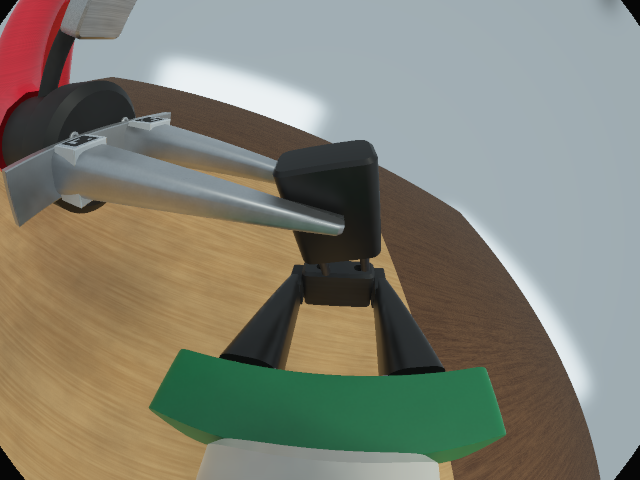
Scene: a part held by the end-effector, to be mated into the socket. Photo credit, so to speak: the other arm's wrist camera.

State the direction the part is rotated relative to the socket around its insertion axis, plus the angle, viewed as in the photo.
counterclockwise, 3°

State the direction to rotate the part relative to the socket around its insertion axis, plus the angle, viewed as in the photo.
clockwise, 3°

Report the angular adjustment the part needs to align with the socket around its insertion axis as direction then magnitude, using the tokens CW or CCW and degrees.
CW 3

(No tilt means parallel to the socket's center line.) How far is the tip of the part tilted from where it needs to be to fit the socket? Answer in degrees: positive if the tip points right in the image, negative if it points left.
+8°

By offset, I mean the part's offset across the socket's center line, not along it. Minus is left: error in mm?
3 mm

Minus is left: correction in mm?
-3 mm

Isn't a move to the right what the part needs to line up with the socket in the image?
No

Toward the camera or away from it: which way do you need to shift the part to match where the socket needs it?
Away

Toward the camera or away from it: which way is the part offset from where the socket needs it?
Toward

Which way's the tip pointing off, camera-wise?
Away from the camera.

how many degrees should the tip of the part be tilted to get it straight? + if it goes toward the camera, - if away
+13°

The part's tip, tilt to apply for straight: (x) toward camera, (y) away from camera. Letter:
x
